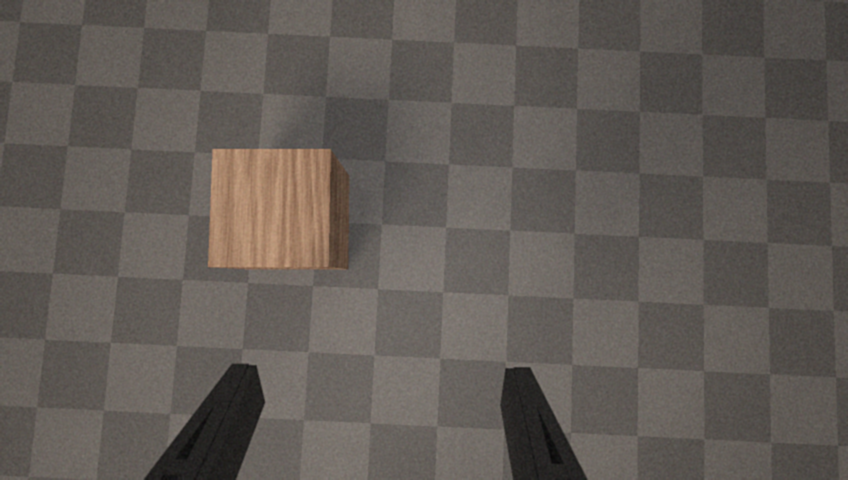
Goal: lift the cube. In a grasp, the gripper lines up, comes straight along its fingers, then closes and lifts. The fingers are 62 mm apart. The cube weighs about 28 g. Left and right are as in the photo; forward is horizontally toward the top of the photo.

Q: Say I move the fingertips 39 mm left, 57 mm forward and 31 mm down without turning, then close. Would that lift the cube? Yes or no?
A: Yes

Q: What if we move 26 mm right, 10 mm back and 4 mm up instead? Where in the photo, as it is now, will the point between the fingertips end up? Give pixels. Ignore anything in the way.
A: [486, 431]

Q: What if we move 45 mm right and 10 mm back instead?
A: [556, 423]

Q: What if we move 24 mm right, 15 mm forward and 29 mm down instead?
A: [463, 317]

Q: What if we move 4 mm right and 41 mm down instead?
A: [405, 357]

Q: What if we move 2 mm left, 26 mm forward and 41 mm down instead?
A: [387, 282]

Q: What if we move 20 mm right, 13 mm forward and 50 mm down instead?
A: [449, 316]

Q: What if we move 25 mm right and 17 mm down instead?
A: [470, 371]
